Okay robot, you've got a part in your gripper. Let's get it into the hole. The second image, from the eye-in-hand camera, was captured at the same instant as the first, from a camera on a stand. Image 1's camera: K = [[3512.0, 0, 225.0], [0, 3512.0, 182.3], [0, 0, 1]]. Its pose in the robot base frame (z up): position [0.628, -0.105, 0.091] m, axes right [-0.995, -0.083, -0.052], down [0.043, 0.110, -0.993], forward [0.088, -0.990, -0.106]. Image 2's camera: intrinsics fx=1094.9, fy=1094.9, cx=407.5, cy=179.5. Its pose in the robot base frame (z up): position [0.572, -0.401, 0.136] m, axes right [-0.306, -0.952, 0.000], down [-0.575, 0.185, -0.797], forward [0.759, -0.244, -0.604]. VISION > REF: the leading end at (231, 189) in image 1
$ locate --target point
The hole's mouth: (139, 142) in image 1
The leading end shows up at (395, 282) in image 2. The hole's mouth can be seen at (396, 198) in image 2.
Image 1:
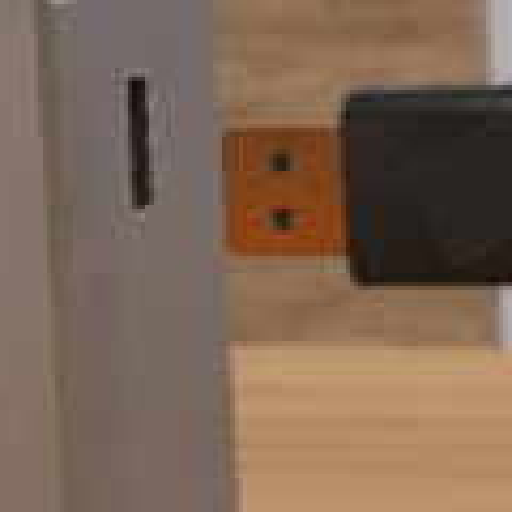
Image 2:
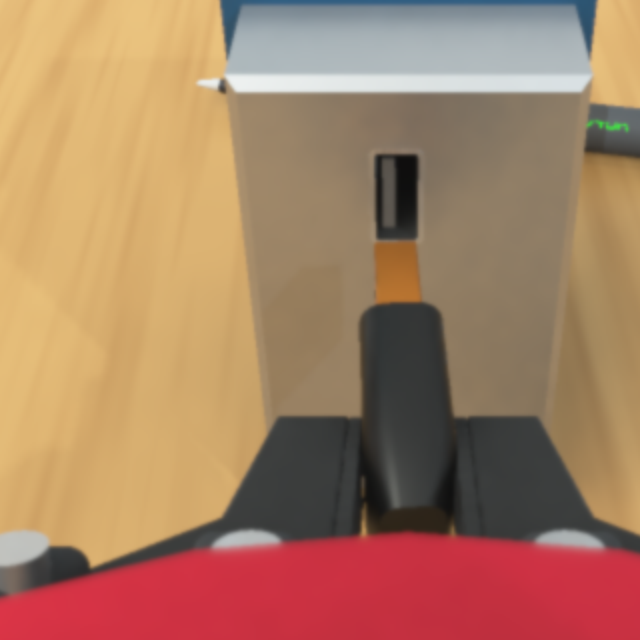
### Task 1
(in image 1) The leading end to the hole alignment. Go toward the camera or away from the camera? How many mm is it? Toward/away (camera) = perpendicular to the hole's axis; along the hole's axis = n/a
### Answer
0 mm
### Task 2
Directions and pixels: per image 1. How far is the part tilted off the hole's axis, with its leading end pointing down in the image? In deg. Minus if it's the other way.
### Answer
0
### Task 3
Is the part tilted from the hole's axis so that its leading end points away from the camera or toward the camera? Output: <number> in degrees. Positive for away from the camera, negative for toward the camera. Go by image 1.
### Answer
-3
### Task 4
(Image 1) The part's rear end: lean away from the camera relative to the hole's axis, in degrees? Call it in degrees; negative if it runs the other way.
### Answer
+3
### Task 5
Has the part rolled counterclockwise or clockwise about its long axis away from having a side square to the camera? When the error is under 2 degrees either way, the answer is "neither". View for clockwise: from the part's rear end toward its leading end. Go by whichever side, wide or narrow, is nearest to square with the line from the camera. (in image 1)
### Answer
Counterclockwise
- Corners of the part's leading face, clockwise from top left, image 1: (219, 127), (235, 122), (242, 250), (226, 257)
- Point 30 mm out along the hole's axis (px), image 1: (443, 139)
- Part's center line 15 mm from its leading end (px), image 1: (386, 187)
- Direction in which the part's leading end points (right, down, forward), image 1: [-0.94, 0.01, 0.34]
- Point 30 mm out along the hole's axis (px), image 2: (393, 402)
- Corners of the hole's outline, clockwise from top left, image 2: (373, 153), (418, 153), (418, 240), (375, 240)
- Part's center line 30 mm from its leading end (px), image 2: (411, 517)
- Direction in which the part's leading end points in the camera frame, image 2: [-0.05, -0.60, 0.80]
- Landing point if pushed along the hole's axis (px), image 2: (396, 228)
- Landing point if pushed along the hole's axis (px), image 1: (141, 190)
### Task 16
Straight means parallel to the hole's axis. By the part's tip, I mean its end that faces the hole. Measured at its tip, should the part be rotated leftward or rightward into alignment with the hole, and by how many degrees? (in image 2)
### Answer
Rightward, 3°
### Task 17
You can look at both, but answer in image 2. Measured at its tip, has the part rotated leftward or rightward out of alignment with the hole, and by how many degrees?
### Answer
Leftward, 3°
